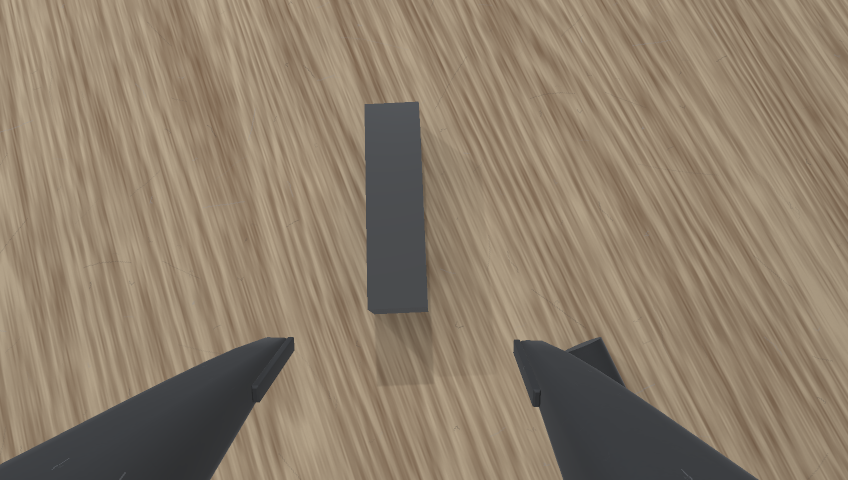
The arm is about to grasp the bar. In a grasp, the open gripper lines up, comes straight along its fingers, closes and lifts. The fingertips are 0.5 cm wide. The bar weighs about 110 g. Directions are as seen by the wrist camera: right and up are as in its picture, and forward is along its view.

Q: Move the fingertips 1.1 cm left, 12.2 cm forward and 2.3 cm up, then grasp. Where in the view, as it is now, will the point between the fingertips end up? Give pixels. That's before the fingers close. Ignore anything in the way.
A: (393, 257)

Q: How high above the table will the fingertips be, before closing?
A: 2.6 cm

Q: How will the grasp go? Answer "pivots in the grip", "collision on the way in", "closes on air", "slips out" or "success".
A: success

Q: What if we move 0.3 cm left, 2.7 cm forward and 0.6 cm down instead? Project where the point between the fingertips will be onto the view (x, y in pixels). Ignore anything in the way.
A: (398, 346)

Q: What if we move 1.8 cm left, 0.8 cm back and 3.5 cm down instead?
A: (341, 464)

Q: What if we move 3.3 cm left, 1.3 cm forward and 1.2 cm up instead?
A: (309, 301)

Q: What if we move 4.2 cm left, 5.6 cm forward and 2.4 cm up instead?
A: (312, 262)
